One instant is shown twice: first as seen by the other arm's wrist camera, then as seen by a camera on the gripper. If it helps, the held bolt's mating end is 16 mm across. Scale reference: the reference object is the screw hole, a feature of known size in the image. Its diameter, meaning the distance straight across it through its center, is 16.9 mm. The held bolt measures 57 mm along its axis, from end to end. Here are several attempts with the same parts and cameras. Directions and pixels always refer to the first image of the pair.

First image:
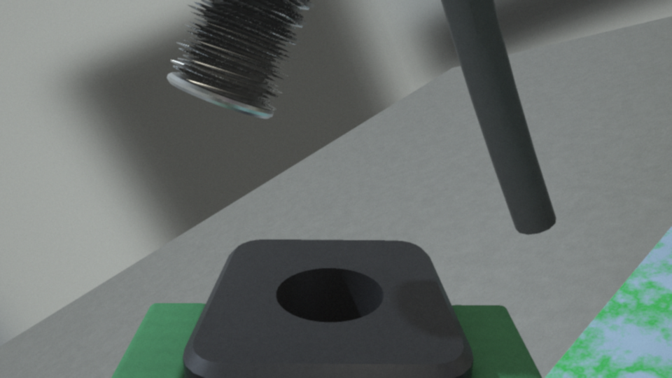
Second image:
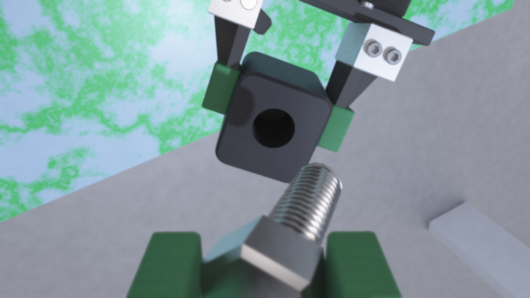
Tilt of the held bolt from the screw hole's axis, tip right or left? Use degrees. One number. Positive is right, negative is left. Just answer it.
-21
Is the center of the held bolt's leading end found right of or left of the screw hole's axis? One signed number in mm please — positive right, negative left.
-15.5
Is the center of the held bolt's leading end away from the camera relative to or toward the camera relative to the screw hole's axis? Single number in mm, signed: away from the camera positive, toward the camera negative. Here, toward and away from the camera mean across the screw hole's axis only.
3.9
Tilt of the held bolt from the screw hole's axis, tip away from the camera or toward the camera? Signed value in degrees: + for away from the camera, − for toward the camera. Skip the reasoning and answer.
-3
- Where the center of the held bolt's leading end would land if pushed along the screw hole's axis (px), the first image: (231, 285)
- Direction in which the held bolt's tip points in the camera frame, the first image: [-0.36, 0.91, 0.19]

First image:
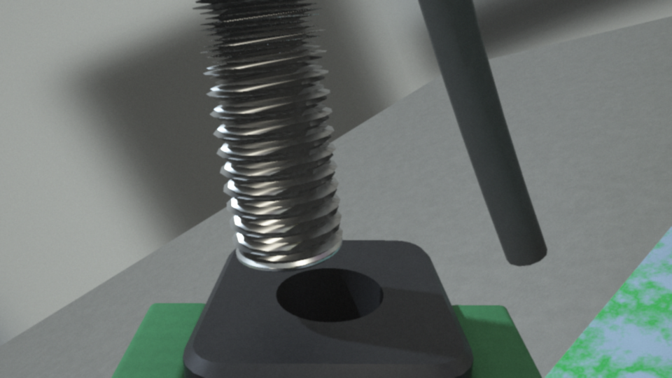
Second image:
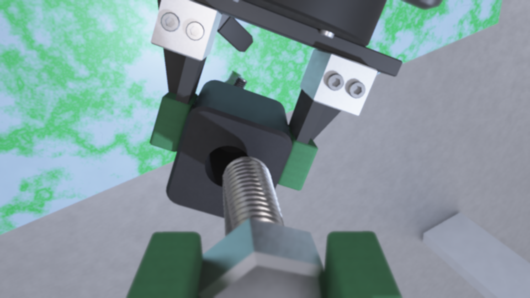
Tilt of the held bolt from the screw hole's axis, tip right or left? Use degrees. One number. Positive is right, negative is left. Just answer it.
6
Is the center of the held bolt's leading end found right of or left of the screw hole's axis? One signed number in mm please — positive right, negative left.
-6.0
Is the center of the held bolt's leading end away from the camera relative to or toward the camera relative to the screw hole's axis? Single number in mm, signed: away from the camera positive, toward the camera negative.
-2.9
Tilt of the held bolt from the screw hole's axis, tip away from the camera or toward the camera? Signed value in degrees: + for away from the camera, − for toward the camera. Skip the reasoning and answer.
1
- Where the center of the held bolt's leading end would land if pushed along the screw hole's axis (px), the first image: (291, 302)
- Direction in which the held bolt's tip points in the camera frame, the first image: [0.09, 0.94, 0.32]
